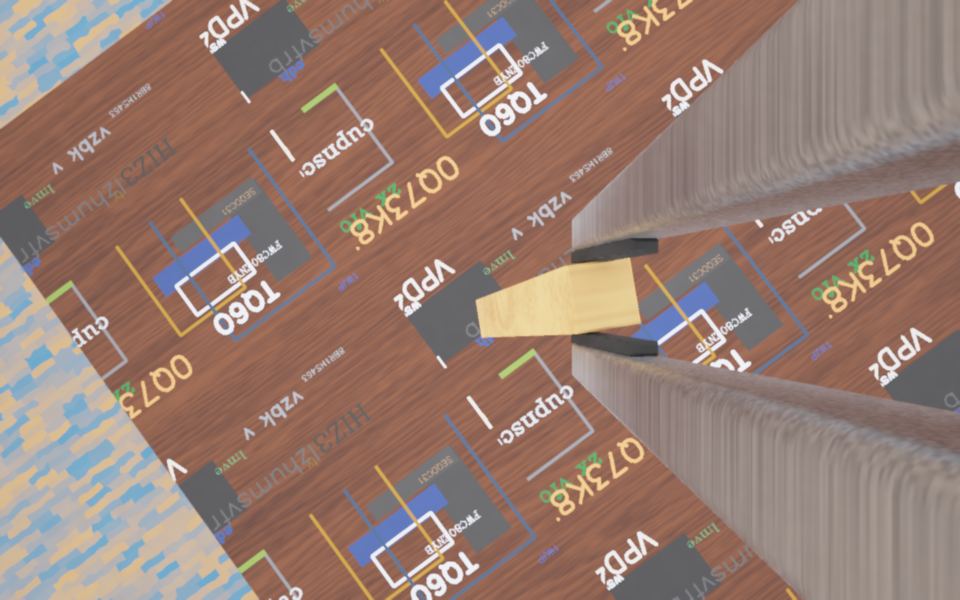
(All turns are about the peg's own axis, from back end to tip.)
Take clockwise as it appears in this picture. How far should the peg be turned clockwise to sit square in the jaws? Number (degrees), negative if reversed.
8.5
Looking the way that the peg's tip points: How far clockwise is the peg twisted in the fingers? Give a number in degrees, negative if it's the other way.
-8.5
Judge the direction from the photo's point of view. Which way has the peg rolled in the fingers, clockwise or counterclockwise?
counterclockwise
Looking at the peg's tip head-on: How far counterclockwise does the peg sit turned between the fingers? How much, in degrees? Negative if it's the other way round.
-8.5
